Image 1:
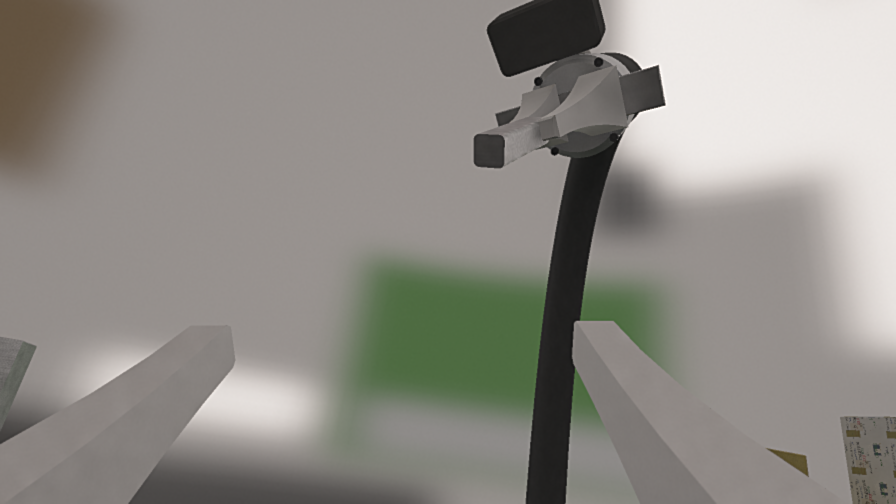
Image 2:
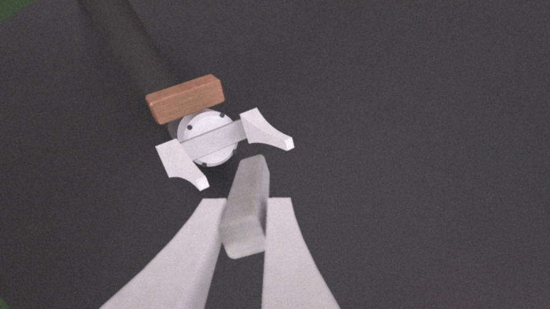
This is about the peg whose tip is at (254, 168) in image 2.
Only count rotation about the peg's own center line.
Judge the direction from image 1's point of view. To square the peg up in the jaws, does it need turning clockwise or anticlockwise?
Anticlockwise
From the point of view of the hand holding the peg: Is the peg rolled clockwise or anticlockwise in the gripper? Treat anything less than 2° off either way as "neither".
Anticlockwise
